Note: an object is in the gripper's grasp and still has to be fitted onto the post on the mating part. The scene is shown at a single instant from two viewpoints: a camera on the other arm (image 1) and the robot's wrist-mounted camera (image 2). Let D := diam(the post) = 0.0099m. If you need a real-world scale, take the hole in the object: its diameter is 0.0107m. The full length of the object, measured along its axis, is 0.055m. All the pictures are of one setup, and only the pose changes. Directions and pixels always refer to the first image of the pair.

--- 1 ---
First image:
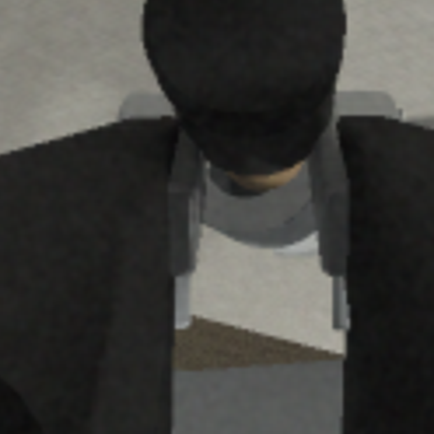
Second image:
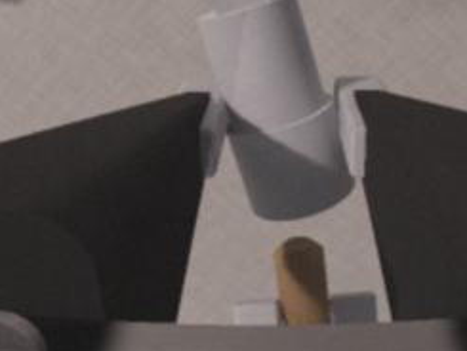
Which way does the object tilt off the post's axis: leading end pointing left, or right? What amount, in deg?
Left, 9 degrees
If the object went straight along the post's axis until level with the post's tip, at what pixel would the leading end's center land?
(242, 140)

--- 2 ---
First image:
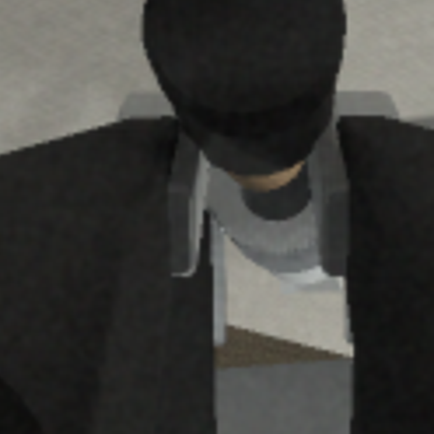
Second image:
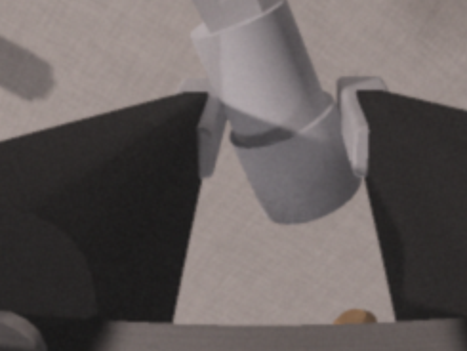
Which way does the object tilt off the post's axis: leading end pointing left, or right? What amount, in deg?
Left, 6 degrees
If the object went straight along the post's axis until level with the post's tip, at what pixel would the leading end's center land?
(272, 142)

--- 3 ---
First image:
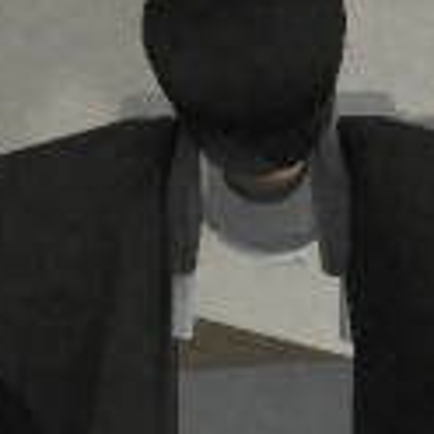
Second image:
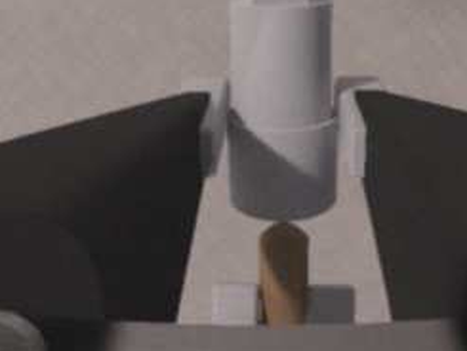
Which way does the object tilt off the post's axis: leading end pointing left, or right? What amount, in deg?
0 degrees
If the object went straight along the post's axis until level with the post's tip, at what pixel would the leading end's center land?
(262, 151)

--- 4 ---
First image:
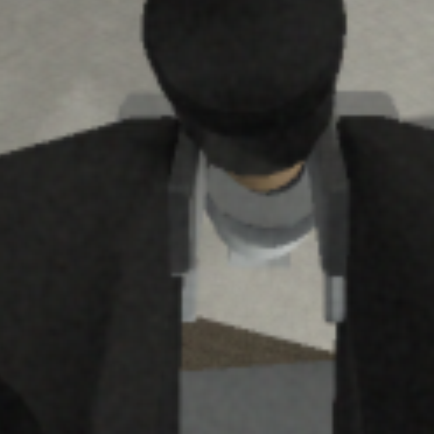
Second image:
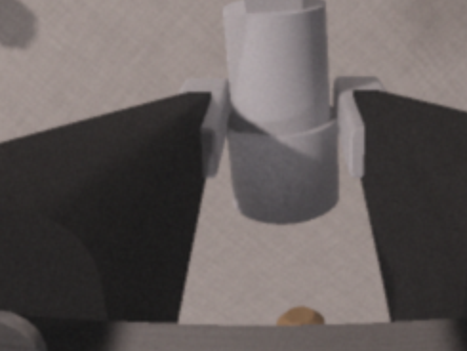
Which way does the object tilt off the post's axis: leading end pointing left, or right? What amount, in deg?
Right, 3 degrees
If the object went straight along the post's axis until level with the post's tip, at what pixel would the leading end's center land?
(263, 117)
